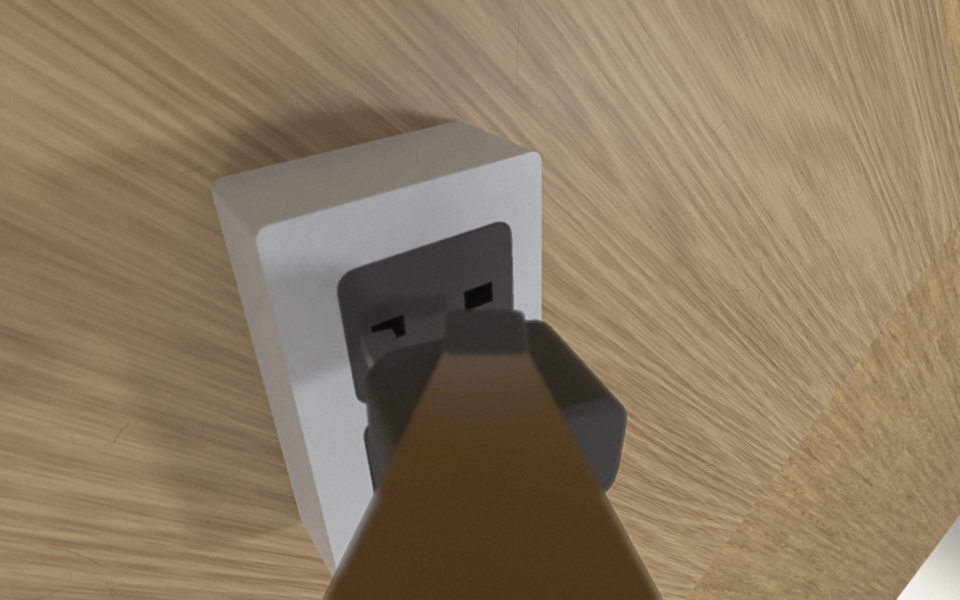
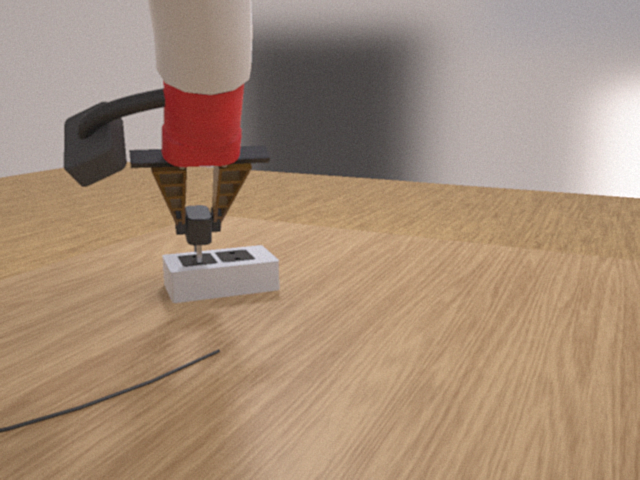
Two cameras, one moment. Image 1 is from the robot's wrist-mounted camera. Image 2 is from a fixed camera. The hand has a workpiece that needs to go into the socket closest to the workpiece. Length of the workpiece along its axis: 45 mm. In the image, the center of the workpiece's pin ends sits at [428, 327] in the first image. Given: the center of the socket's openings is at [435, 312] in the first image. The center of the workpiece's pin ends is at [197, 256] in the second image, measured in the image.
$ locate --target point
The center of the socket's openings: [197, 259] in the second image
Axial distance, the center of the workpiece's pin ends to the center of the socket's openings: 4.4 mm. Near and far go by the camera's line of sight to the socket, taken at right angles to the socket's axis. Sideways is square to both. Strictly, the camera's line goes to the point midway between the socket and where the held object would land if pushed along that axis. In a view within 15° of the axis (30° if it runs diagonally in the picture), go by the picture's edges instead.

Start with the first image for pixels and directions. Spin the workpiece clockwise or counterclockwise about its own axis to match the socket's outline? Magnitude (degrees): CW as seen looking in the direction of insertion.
Counterclockwise, 3.3 deg
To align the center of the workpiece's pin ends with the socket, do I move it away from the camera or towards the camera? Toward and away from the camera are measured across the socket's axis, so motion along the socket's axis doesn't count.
Away
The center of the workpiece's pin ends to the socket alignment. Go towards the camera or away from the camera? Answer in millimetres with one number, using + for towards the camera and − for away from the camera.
-2.6
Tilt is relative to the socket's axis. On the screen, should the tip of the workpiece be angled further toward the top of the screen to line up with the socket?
No
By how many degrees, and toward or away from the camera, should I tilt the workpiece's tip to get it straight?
4.8 degrees, toward the camera.
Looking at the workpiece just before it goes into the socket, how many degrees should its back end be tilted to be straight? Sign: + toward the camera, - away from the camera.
-4.8°
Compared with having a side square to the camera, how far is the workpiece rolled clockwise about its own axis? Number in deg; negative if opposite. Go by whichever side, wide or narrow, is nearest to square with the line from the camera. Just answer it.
25.2
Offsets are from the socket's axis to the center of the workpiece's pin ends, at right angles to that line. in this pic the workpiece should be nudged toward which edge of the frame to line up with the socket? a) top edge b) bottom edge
a
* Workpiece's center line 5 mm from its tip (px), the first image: [436, 340]
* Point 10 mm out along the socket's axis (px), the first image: [460, 334]
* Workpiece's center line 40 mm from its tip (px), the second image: [198, 217]
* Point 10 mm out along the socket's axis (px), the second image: [196, 249]
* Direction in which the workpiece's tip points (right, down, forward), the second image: [-0.09, 0.92, 0.39]
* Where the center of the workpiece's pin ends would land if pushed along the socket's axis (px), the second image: [197, 260]
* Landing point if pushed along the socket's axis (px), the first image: [417, 318]
